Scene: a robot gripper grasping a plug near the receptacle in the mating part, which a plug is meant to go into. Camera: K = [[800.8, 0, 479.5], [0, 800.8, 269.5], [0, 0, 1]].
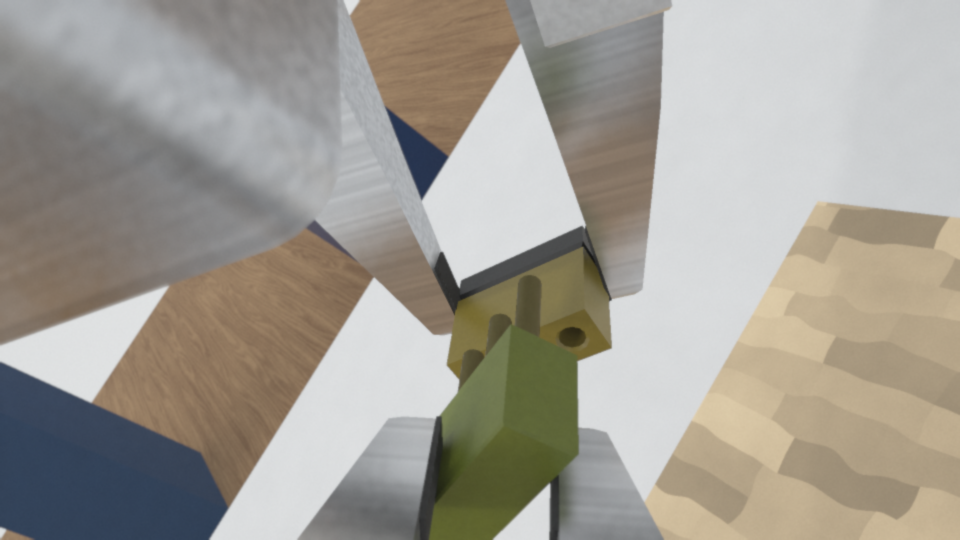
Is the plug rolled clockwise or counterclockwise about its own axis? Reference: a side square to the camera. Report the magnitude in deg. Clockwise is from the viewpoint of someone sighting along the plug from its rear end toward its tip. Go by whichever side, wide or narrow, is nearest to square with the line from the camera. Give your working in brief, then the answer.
Across its tip, its midline runs from [491, 317] to [509, 326]
Square to the camera, that would run from [490, 321] to [510, 323]
So it's rolled about 25° clockwise
Answer: clockwise, 25 degrees
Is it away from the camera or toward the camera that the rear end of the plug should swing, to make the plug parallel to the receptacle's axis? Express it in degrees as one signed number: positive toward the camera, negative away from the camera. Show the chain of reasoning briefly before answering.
Tip at [500, 322]
30 mm back along its center line: [482, 500]
If it were straight, that would be at [482, 500]
The difference has a component of 0.0 px toward the camera
At about 5.61 px/mm, that's 0.0 / 5.61 = 0.0 mm
Its rear end leans asin(0.0 / 30) = 0° that way
Answer: 0
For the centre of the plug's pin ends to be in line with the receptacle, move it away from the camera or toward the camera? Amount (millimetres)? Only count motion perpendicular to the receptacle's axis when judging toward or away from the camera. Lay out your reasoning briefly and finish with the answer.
Tip at [500, 322], receptacle at [527, 356]
Gap along the axis ≈ 8.0 mm
Pushed straight in, it lands at [504, 286]
Its miss has a component of 68.3 px toward the camera
Scale that way ≈ 4.94 px/mm
Offset = 68.3 / 4.94 = 13.8 mm
Answer: away, 13.8 mm
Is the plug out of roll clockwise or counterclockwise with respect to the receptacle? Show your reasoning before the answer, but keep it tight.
Across its tip, its midline runs from [491, 317] to [509, 326]
Matched to the receptacle, that would run from [495, 315] to [505, 329]
So it's rolled about 29° counterclockwise
Answer: counterclockwise
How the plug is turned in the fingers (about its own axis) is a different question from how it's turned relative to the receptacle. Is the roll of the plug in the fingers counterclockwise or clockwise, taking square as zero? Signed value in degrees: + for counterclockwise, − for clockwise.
-28
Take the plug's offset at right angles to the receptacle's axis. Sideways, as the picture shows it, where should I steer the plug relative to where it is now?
Further right
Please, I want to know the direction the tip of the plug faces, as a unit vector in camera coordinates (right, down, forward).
[0.09, -0.60, 0.79]
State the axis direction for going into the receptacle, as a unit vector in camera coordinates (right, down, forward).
[0.09, -0.60, 0.79]
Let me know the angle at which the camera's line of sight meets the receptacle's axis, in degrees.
43 degrees
